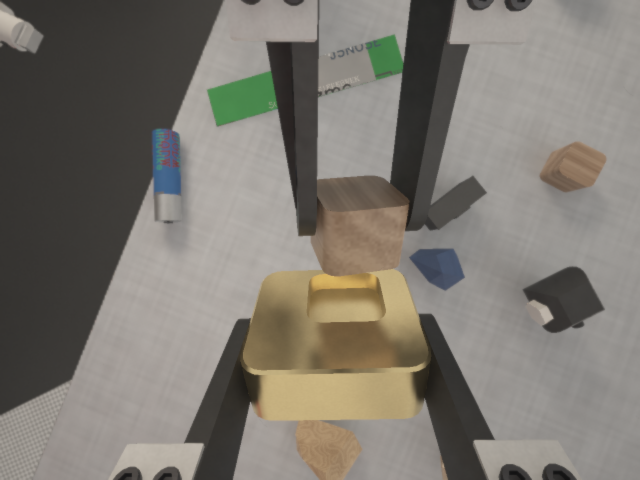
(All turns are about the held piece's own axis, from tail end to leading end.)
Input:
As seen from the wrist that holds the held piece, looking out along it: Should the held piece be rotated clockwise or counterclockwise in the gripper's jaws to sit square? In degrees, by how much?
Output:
Clockwise, 7.1 deg
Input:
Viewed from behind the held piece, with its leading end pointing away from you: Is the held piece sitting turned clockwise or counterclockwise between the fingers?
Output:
Counterclockwise
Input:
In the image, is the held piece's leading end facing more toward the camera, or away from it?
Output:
Away
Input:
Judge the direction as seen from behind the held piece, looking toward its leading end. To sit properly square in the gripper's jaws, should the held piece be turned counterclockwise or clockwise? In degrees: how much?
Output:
Clockwise, 7.1 deg
